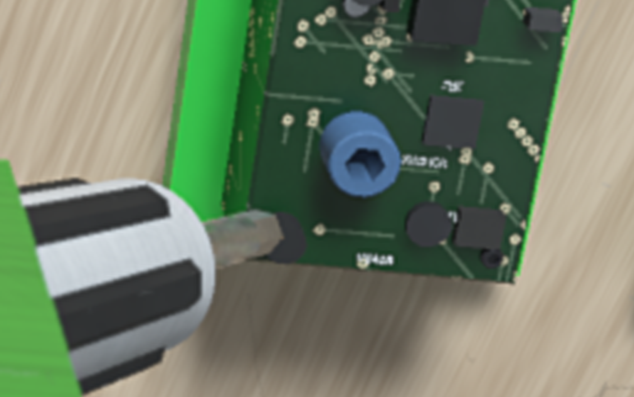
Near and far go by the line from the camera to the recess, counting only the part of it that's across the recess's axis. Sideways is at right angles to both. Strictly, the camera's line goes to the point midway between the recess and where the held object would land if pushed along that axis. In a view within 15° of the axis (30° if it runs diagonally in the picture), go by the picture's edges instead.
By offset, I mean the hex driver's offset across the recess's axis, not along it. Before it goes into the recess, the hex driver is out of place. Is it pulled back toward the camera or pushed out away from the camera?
Pulled back
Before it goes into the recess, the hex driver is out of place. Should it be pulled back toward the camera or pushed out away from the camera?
Pushed out
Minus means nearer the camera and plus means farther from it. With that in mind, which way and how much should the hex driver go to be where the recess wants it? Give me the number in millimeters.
+16 mm
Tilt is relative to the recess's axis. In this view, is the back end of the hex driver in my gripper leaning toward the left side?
Yes
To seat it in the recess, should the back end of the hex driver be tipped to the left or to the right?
right
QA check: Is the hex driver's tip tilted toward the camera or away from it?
The tip is tilted 30.0° away from the camera.
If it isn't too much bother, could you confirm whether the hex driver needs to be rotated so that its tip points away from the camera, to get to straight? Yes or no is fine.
No
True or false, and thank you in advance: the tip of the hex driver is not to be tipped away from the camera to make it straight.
True
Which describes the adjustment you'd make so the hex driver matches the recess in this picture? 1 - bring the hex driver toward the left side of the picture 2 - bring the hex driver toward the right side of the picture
2
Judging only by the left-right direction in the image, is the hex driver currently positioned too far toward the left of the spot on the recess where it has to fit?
Yes
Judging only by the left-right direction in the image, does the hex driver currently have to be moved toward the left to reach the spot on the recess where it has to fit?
No
